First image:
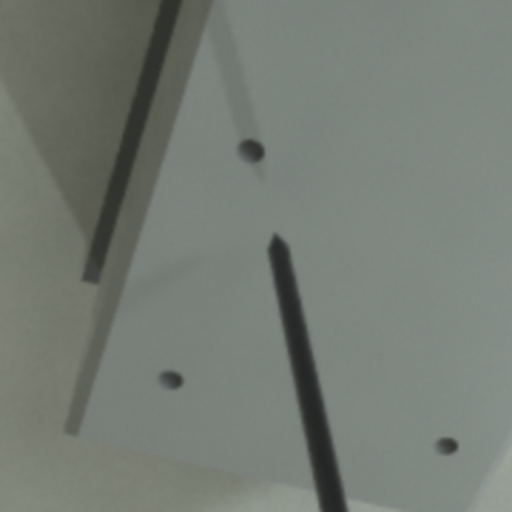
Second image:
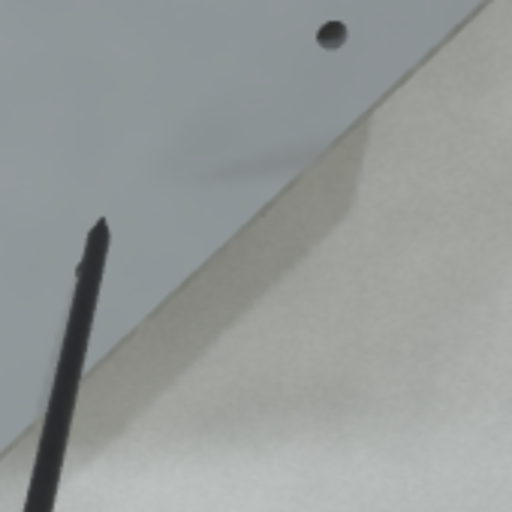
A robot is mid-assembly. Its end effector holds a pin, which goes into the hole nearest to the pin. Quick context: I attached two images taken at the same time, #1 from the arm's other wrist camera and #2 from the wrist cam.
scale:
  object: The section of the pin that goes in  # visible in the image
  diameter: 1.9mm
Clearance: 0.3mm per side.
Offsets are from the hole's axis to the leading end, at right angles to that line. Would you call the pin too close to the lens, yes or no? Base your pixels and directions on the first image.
No
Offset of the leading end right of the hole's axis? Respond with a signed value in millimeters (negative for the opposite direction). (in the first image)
+3
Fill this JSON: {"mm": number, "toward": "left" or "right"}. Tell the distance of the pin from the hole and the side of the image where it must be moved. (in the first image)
{"mm": 3, "toward": "left"}
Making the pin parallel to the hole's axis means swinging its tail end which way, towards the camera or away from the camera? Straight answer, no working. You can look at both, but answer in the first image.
away
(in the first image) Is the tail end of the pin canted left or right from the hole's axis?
right
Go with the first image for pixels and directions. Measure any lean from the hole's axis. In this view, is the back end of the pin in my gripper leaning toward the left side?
No
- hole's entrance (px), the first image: (250, 151)
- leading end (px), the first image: (275, 234)
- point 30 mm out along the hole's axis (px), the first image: (220, 388)
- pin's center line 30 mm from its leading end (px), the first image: (318, 439)
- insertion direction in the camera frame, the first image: [-0.02, -0.59, 0.81]
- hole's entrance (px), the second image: (89, 271)
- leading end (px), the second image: (103, 217)
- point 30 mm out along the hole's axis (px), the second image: (125, 489)
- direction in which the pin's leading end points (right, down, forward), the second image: [0.20, -0.54, 0.81]
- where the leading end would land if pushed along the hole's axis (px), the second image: (99, 200)
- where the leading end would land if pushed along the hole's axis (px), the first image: (277, 213)
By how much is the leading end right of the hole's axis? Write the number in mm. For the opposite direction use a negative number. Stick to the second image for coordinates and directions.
+2
